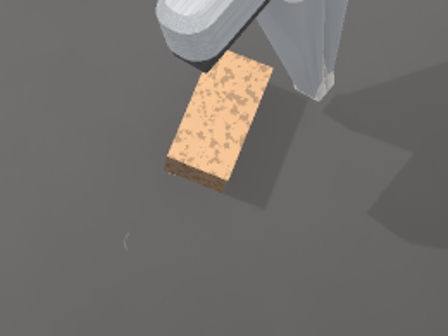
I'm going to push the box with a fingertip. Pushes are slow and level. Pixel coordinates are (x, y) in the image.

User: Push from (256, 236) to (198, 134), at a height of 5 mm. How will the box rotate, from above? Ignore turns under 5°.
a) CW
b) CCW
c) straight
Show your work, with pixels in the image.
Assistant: In the image, it goes mostly up.
The center of mass is at (217, 120). Projected to the push's height, it's at (216, 124).
The push's line passes left of the center of mass.
Pushing up, left of the center of mass, turns it clockwise.
Answer: a
